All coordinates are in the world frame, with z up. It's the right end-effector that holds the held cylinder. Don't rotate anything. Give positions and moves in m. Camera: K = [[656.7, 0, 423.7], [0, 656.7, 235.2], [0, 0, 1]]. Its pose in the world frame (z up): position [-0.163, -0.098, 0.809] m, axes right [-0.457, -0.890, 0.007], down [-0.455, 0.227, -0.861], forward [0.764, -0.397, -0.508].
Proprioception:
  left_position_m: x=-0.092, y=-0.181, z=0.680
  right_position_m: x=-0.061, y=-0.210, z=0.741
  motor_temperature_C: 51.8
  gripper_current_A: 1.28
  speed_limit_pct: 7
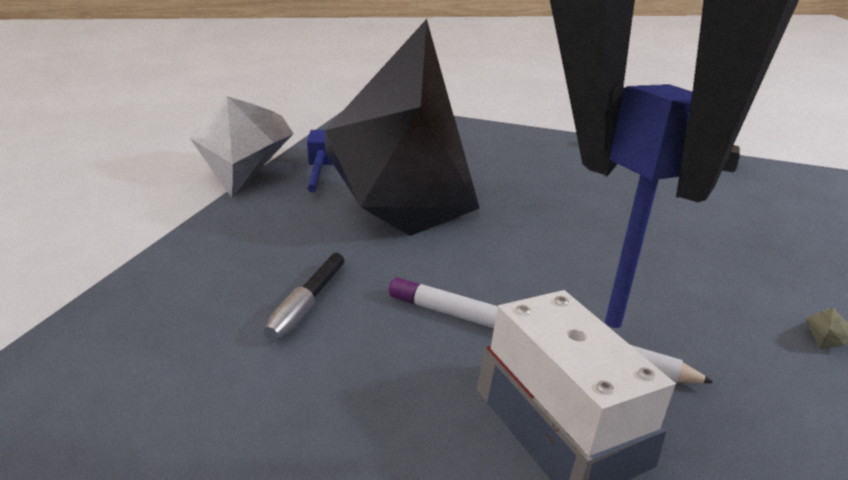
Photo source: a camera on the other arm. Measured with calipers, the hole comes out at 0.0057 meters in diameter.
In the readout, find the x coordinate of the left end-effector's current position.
-0.092
